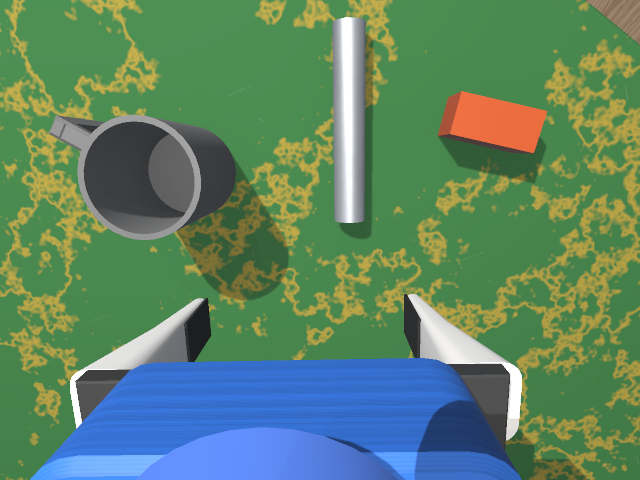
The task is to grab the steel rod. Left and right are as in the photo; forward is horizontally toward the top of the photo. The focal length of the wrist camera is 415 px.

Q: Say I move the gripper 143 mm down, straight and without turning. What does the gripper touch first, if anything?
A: Nothing

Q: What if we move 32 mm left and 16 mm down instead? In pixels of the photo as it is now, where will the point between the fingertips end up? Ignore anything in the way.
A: (232, 299)

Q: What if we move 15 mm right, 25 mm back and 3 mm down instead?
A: (344, 371)

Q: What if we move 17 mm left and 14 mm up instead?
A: (255, 330)

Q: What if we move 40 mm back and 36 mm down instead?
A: (310, 364)
